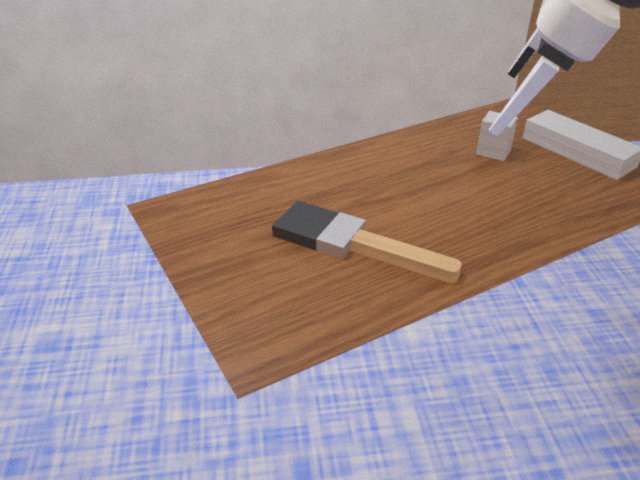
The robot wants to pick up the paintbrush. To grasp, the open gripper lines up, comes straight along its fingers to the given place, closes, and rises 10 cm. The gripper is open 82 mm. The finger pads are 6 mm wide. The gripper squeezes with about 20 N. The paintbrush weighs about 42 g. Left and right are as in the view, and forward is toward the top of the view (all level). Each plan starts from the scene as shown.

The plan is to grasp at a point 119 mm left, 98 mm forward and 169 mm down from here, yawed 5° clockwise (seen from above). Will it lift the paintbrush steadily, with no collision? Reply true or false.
true

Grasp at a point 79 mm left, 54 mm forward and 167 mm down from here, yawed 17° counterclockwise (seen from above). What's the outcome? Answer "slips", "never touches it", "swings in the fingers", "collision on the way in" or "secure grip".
collision on the way in

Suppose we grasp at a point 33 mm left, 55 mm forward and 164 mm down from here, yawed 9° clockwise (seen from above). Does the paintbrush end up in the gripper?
Yes

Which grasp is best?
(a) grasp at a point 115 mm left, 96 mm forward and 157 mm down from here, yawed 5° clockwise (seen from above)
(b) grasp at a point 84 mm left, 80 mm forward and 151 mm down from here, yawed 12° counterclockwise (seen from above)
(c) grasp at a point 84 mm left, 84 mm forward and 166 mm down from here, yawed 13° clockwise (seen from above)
(c)

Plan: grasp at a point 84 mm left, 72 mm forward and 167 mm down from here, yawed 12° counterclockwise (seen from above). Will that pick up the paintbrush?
Yes.

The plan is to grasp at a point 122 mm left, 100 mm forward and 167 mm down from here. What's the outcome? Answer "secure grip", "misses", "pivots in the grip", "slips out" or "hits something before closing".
secure grip

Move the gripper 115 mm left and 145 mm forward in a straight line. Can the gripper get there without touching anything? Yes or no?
Yes

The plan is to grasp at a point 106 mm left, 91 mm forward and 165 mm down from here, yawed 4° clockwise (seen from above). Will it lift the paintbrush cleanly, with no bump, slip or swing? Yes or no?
Yes

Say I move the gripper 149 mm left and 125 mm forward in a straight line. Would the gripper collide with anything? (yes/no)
no
